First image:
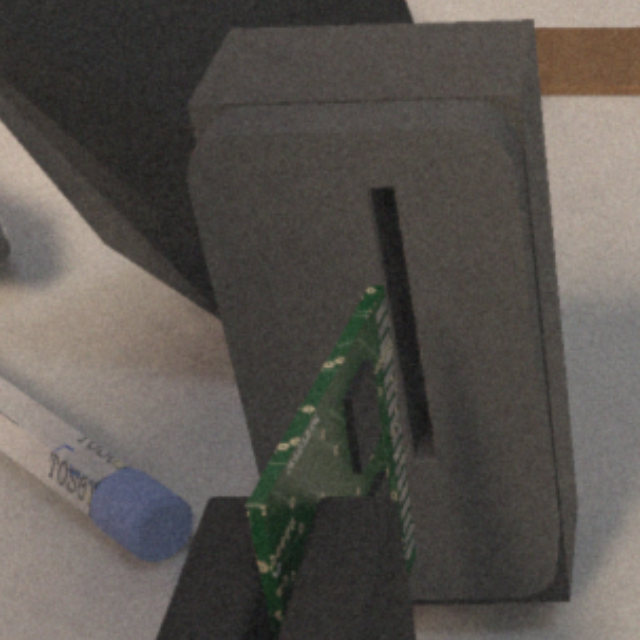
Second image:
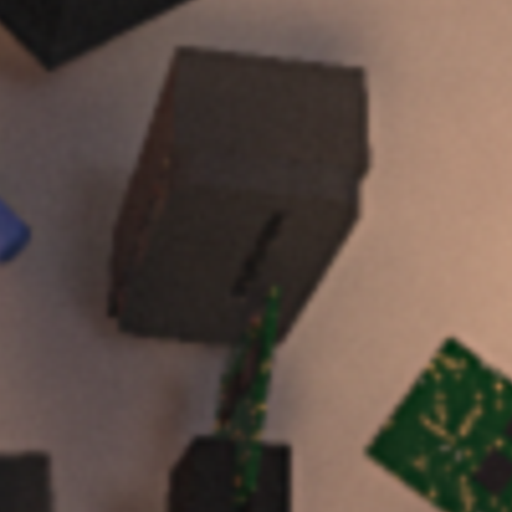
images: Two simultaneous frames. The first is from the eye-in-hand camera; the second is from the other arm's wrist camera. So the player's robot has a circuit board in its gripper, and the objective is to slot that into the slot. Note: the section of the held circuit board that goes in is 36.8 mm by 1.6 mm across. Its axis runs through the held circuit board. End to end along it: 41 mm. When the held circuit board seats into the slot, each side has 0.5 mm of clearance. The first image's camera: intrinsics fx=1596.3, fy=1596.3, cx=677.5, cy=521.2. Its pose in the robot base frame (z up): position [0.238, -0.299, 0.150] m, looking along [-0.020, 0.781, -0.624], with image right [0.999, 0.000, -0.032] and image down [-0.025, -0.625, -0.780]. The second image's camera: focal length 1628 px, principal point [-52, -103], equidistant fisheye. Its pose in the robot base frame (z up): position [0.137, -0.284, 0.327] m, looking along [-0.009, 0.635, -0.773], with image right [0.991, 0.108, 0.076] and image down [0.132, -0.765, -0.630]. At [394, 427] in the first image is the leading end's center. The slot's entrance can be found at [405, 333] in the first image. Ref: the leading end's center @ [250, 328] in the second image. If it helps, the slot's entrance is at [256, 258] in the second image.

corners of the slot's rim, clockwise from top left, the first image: [369, 189], [393, 188], [436, 460], [415, 461]
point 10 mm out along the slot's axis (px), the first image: [393, 379]
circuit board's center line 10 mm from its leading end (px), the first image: [371, 477]
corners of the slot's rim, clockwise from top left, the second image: [273, 211], [287, 213], [241, 300], [228, 298]
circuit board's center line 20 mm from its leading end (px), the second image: [237, 421]
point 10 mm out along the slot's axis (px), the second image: [255, 304]
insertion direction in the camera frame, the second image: [0.11, -0.77, 0.63]
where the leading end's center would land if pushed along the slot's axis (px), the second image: [251, 268]
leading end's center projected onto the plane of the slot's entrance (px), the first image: [410, 363]

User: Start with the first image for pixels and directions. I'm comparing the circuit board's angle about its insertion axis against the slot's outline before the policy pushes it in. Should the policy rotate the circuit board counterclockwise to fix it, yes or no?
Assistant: Yes.

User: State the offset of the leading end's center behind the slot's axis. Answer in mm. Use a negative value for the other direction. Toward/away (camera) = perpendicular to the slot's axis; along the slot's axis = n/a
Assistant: 4.1

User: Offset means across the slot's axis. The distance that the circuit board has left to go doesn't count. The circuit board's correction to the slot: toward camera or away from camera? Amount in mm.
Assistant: Toward camera, 4.1 mm.

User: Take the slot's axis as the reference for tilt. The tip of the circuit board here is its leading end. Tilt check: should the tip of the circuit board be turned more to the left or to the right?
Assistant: left

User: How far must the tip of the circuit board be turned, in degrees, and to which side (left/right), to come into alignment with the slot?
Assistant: 7 degrees, left

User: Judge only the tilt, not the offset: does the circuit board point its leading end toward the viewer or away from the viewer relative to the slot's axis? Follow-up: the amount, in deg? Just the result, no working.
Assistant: 0°

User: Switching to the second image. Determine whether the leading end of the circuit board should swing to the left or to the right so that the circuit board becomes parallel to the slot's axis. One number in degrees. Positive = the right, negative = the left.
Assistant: -6

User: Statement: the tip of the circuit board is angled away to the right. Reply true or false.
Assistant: true
